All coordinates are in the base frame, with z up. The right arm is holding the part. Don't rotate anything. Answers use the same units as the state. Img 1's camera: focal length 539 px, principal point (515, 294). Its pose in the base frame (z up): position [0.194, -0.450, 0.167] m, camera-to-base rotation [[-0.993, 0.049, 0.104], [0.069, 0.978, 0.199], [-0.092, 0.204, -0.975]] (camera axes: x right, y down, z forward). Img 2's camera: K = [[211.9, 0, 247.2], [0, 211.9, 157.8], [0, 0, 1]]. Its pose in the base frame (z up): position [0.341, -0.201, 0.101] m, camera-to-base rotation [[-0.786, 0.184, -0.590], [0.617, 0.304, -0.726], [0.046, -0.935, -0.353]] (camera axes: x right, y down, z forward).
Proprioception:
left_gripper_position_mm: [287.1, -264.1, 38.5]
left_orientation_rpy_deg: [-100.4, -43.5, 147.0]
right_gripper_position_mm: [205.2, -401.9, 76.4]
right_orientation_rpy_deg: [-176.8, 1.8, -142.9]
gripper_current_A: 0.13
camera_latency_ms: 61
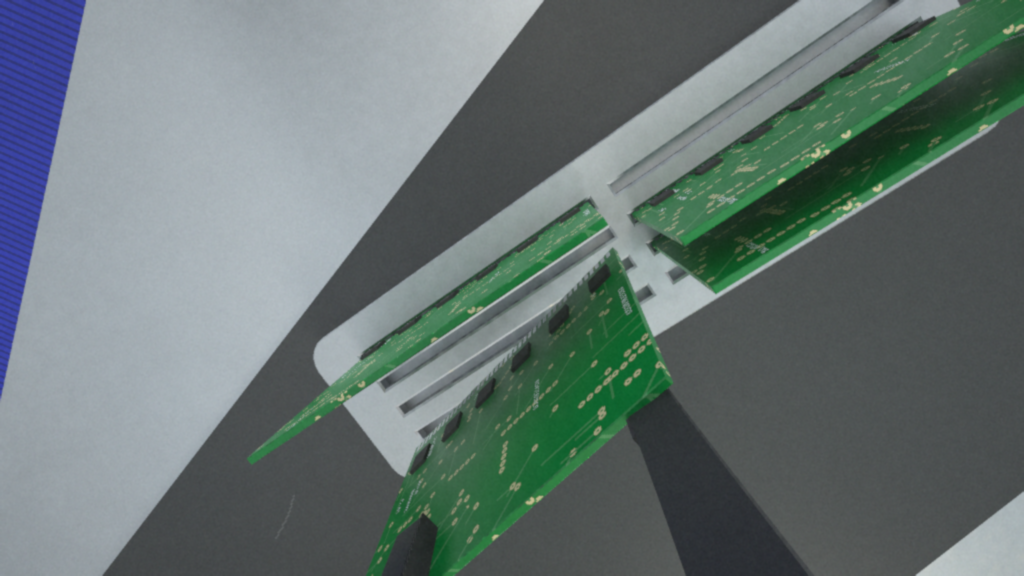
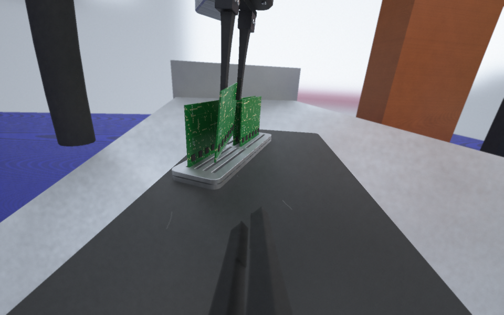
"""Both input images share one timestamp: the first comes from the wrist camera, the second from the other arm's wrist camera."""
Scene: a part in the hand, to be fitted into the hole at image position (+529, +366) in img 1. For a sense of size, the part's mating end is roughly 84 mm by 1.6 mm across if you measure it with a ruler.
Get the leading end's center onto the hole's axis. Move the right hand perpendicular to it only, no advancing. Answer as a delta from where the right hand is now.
[-4.4, 7.7, 0.0]
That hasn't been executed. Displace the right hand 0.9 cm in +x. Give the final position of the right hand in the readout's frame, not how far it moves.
[214.2, -401.9, 76.4]
